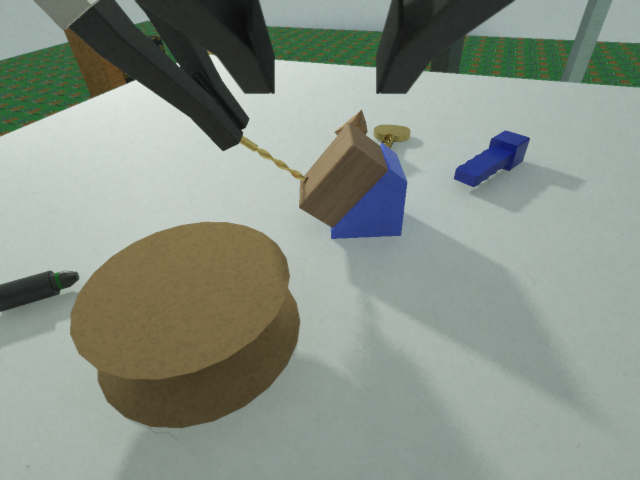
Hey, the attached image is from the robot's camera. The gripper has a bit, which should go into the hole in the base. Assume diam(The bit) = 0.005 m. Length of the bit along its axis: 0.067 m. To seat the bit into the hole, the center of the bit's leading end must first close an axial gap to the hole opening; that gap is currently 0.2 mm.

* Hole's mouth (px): [305, 180]
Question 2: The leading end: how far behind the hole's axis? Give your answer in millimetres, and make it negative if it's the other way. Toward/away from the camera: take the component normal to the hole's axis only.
3.1
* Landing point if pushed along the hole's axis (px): [304, 179]
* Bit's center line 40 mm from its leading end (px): [251, 145]
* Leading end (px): [304, 179]
